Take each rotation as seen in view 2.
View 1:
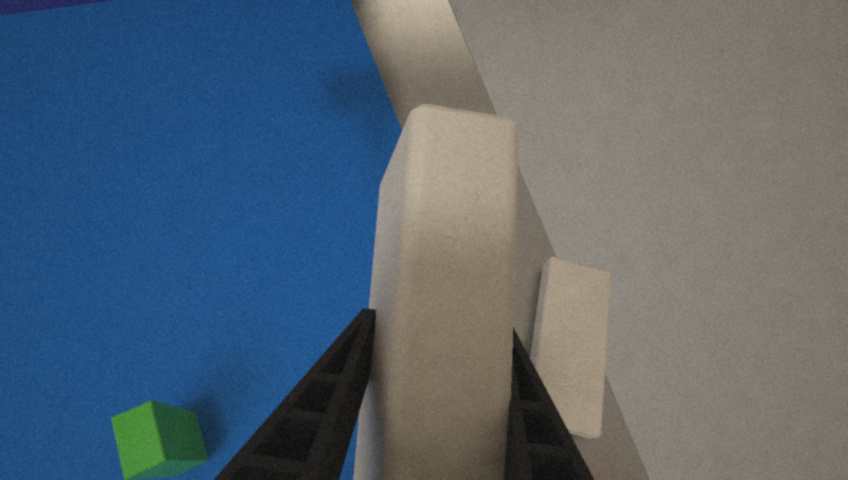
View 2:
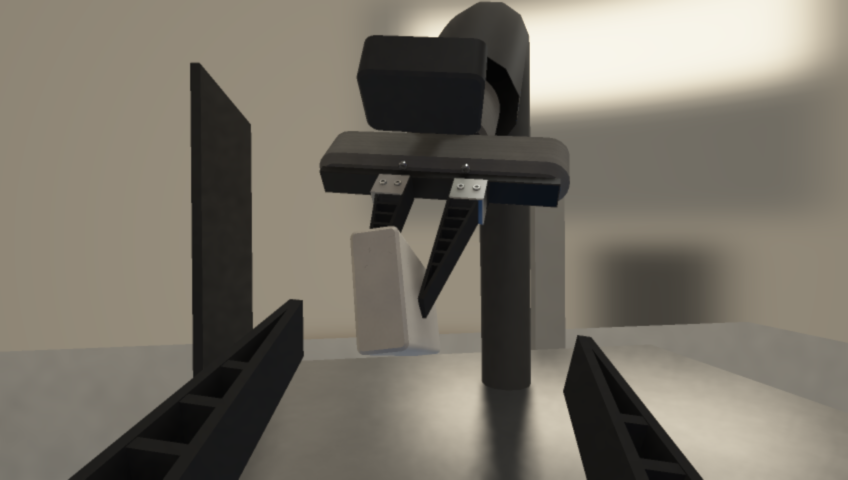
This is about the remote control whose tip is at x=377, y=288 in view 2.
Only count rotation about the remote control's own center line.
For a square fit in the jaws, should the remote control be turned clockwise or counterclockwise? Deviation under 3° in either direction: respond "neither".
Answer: Clockwise
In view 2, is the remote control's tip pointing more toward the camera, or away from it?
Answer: Toward
